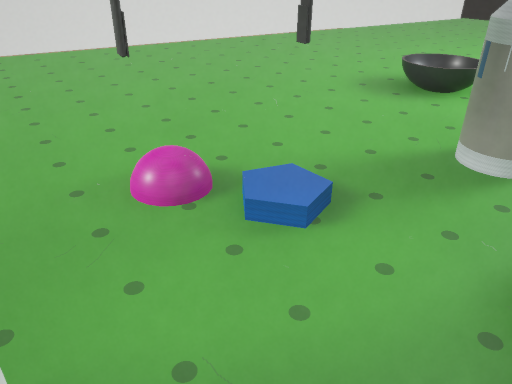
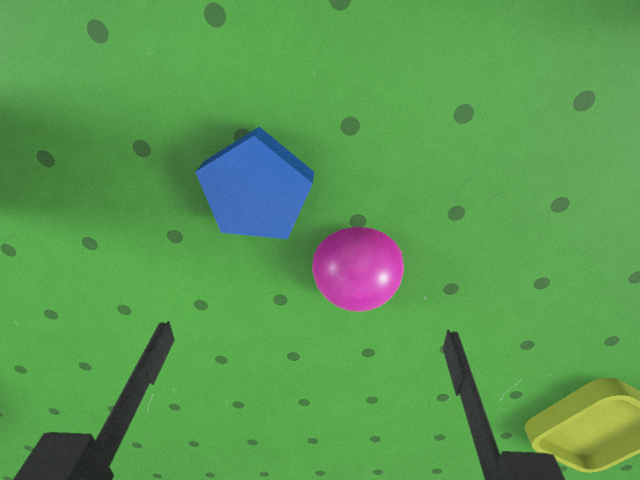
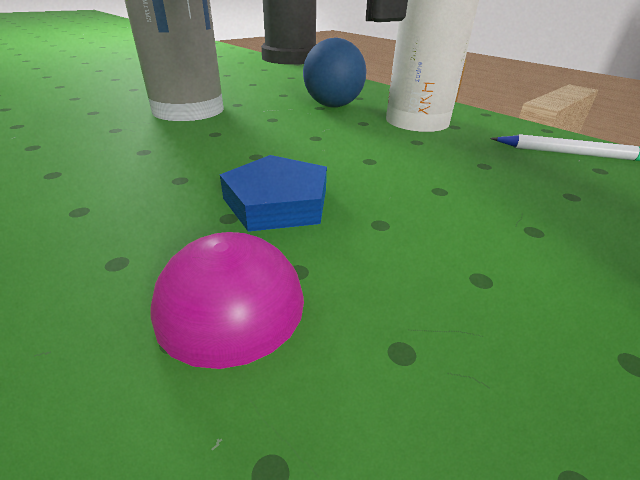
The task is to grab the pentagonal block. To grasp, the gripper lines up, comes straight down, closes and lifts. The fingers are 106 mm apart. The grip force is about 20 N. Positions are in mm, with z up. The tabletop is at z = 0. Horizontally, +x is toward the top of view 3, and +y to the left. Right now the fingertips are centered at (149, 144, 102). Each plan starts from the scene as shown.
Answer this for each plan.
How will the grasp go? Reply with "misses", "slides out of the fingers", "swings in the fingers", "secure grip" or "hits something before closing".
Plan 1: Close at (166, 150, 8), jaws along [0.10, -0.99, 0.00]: secure grip
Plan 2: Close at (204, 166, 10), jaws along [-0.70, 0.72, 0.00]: secure grip
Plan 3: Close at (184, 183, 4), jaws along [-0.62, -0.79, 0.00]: slides out of the fingers
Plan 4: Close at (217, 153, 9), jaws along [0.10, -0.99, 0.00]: slides out of the fingers
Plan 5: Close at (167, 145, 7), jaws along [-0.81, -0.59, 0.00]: secure grip
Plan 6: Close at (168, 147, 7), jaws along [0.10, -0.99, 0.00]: secure grip
